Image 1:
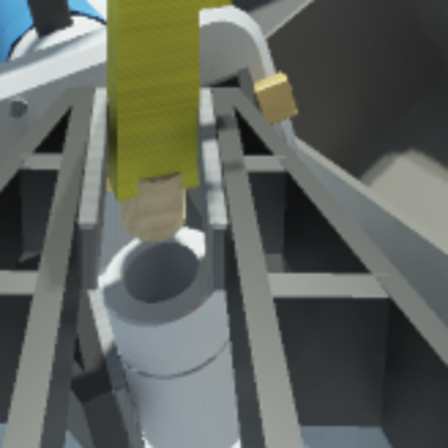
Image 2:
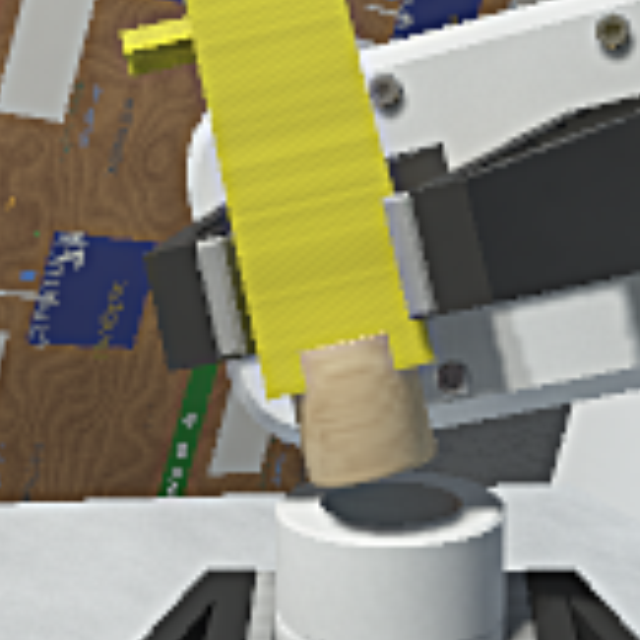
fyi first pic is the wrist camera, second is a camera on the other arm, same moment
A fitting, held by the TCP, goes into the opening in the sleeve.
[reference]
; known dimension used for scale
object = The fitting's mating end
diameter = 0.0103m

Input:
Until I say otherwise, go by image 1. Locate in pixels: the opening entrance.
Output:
(161, 271)
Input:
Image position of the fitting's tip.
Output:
(152, 219)
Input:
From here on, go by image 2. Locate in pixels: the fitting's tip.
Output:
(374, 468)
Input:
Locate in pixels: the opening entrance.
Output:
(390, 502)
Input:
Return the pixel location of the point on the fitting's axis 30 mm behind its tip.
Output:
(290, 99)
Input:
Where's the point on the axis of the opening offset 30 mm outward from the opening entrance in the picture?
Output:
(390, 141)
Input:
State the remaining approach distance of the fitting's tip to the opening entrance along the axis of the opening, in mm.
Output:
4 mm
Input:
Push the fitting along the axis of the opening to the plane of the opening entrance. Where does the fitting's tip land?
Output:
(374, 525)
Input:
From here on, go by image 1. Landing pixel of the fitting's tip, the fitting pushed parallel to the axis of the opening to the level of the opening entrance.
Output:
(159, 243)
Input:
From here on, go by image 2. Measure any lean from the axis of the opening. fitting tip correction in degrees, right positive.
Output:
-13
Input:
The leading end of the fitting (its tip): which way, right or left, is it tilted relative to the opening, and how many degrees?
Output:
Right, 13°
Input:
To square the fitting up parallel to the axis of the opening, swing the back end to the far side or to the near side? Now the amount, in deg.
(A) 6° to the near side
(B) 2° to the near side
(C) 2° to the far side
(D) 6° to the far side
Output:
A
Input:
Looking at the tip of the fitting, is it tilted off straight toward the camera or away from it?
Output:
Toward
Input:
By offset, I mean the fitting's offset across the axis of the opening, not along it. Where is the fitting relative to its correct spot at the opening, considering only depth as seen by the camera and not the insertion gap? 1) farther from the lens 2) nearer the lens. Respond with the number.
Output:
2
